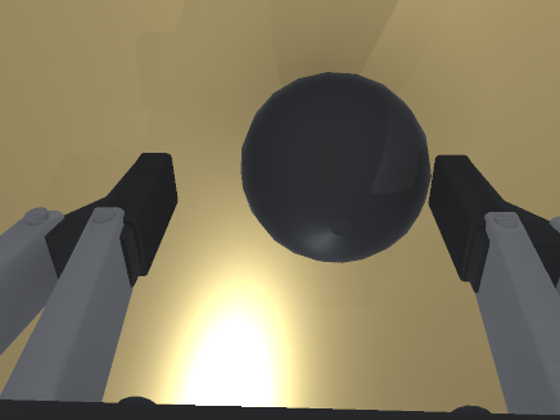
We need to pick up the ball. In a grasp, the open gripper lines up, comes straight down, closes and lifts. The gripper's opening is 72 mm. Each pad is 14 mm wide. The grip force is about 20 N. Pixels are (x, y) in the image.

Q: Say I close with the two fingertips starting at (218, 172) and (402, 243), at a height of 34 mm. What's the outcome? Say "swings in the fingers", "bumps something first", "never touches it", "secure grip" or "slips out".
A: secure grip
